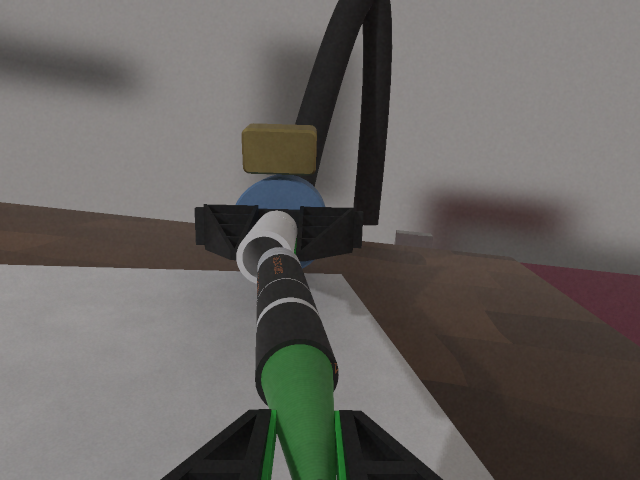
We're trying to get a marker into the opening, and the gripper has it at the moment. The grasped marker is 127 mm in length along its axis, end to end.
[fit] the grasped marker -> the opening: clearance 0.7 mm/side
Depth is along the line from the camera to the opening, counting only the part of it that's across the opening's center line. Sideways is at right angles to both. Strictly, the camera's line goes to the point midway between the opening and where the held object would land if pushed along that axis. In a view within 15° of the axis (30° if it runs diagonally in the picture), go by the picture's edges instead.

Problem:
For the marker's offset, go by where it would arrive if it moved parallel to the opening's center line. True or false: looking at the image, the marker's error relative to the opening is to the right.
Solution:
True
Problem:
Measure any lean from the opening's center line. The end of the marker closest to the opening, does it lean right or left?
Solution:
It leans left.
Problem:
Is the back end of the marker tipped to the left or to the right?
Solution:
right
